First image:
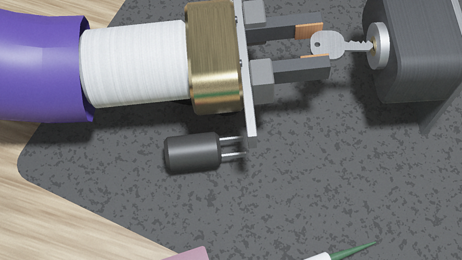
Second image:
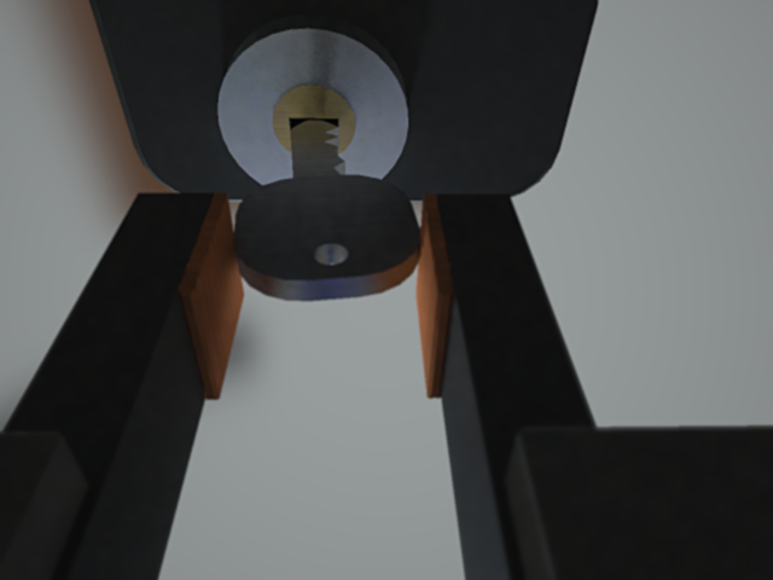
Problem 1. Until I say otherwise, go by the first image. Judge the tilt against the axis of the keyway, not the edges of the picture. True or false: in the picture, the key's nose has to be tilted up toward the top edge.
True
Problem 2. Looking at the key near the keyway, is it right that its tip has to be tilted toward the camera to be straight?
No
